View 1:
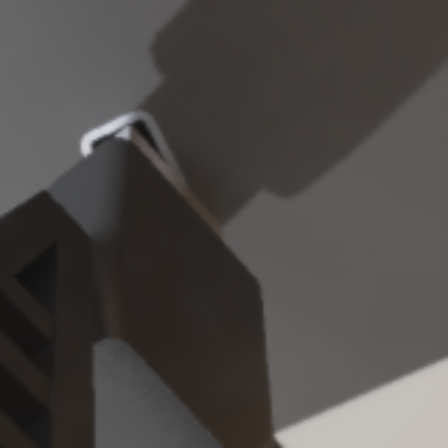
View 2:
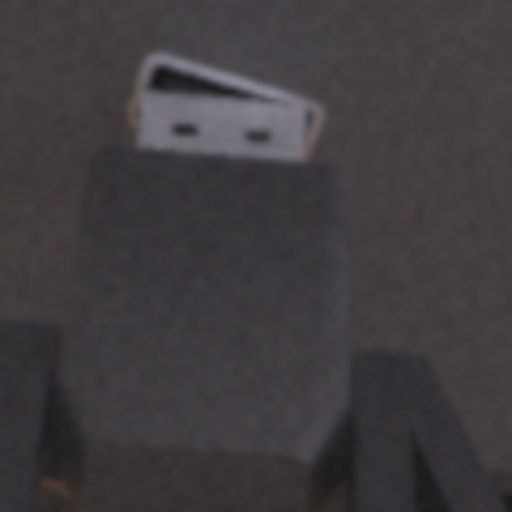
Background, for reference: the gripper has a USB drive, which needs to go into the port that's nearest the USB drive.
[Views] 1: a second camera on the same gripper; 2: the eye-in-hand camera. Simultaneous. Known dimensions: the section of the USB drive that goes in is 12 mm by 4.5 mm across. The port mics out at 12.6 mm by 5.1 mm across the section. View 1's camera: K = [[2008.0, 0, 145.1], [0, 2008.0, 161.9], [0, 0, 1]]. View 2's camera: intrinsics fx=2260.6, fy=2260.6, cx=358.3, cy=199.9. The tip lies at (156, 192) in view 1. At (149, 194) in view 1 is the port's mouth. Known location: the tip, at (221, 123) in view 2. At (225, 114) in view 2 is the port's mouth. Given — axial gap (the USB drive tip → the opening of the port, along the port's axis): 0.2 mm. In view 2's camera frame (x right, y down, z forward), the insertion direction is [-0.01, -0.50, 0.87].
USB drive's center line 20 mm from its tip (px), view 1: (152, 282)
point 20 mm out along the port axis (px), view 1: (144, 286)
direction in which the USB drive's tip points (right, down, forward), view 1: [0.02, -0.32, 0.95]
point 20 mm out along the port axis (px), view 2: (214, 254)
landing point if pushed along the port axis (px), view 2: (221, 122)
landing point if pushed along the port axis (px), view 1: (156, 191)
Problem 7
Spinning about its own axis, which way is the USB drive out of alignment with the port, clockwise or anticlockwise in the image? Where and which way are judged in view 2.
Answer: It's out anticlockwise.
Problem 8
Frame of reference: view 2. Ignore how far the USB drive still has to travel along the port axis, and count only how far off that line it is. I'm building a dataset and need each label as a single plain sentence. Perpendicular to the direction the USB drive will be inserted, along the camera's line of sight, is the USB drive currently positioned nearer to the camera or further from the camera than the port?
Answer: It is positioned further from the camera.
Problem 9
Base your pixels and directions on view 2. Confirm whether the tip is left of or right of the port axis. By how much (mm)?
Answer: 0 mm
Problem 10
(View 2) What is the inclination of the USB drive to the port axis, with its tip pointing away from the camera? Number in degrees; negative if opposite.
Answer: -0.1
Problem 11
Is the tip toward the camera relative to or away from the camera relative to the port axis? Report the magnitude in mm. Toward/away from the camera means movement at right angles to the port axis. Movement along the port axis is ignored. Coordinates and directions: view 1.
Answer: 0 mm
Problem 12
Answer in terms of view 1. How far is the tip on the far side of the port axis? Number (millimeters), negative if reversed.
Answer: 0
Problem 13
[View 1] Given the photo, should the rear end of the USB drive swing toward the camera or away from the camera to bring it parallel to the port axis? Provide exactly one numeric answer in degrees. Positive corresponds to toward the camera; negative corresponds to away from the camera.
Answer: -0.3
